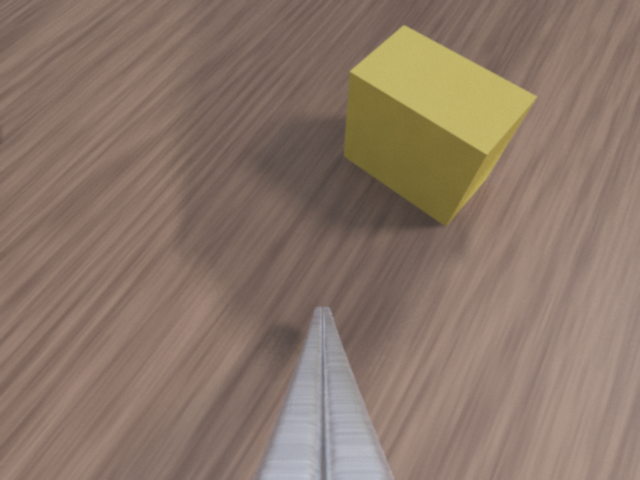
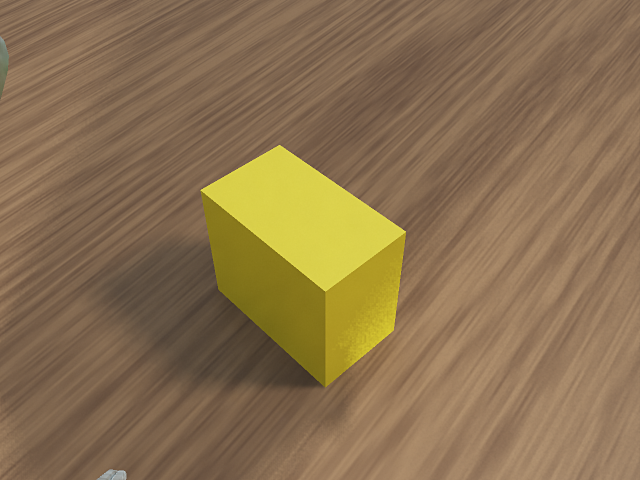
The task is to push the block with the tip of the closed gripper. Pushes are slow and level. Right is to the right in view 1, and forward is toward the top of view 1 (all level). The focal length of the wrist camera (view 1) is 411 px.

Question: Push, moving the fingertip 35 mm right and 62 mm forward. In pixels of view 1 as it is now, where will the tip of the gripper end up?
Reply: [410, 161]

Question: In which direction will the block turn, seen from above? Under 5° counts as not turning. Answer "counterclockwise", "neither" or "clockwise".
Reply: neither
